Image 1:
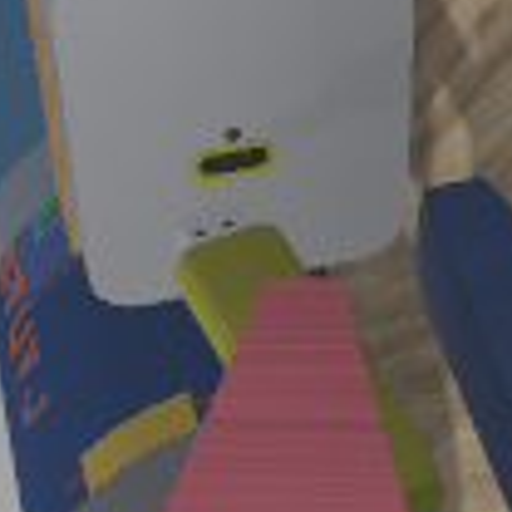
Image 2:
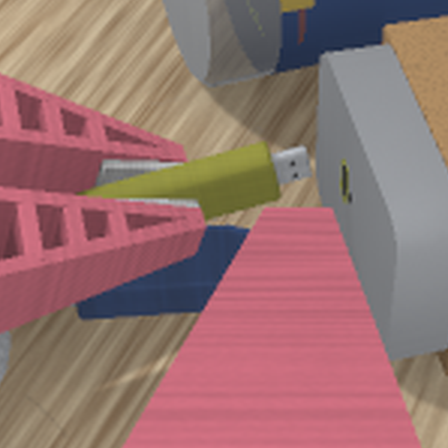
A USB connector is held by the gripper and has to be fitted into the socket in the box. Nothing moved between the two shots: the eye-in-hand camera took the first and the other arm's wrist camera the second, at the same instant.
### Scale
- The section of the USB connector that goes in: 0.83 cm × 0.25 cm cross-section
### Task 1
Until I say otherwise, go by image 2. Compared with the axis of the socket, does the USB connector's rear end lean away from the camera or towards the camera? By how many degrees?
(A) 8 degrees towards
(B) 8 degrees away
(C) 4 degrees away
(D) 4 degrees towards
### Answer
B

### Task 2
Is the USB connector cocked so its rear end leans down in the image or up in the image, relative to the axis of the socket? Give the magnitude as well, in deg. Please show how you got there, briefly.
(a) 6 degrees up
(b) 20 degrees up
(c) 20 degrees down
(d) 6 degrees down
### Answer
Tip at [308, 160]
20 mm back along its center line: [209, 187]
If it were straight, that would be at [208, 177]
The difference has a component of 10.2 px down in the image
At about 5.16 px/mm, that's 10.2 / 5.16 = 2.0 mm
Its rear end leans asin(2.0 / 20) = 6° that way, so its tip points up in the image
=> d

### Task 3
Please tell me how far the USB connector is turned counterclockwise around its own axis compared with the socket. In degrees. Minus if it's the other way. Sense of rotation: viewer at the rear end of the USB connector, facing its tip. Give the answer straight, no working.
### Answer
-1

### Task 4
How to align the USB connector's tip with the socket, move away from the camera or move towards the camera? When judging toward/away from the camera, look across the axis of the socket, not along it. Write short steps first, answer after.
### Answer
Image 2: tip at [308, 160], socket at [344, 181]
Image 1: tip at [204, 219], socket at [234, 161]
Let g be the gap along the axis, d the offset away from image 2's camera, and s the offset downward in image 2
s ≈ -5.4 mm
In image 2 it looks 6.2 mm out along the axis: 0.98 g + 0.21 d = 6.2
In image 1 it looks -5.9 mm across the axis (right is positive): 0.56 d + 0.83 s = -5.9
Solving: g = 6.9 mm, d = -2.5 mm
=> away

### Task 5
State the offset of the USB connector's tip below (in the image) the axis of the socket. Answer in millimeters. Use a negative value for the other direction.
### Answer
-5.4

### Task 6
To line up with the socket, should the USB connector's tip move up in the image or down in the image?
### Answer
down
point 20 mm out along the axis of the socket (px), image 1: [276, 266]
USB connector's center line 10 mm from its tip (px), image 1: [237, 271]
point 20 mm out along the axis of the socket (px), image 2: [246, 199]
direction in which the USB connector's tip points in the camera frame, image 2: [0.96, -0.27, 0.12]
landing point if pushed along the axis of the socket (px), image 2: [343, 154]
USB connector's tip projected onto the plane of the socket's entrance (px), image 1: [191, 183]

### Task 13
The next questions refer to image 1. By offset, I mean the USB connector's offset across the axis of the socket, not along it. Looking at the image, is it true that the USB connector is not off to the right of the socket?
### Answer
Yes

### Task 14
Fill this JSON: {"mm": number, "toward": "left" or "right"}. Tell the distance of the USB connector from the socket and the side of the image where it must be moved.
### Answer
{"mm": 5.9, "toward": "right"}

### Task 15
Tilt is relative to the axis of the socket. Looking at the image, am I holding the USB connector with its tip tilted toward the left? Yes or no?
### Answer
Yes

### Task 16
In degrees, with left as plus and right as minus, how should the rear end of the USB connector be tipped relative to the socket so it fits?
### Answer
+9°
